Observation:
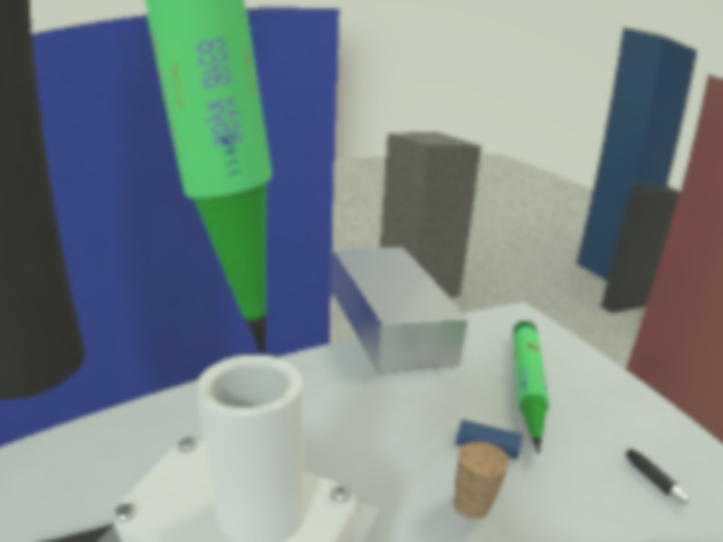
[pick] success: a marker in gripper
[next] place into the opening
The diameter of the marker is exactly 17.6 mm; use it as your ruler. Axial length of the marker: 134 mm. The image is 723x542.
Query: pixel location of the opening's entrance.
(249, 382)
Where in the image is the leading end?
(262, 351)
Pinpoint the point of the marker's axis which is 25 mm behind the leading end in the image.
(242, 254)
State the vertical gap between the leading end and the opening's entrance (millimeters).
5.7
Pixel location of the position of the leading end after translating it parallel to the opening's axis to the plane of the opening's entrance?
(263, 371)
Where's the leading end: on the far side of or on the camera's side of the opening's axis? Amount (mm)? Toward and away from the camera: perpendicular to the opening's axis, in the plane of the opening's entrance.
4.1 mm to the far side
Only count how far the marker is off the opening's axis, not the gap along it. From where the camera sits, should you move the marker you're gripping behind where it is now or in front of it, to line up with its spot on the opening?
In front
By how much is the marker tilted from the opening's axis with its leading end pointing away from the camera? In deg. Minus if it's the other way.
0
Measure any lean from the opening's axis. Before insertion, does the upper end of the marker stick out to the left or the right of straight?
left
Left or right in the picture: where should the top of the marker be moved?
Right
